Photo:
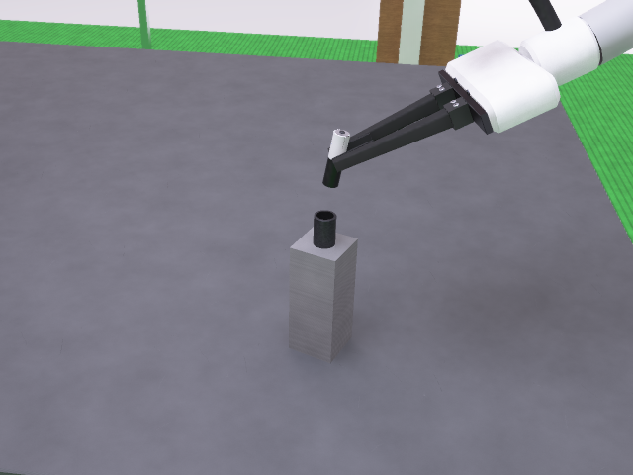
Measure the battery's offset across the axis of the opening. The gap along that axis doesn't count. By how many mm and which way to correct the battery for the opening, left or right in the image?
3 mm left
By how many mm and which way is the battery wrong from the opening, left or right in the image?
3 mm right
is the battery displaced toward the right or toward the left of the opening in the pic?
toward the right
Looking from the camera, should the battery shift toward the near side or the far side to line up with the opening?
Near side
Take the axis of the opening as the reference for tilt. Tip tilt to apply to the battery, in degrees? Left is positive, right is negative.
-9°
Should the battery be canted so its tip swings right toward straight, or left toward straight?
Right
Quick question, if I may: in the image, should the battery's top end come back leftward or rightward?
It should come back 9° leftward.
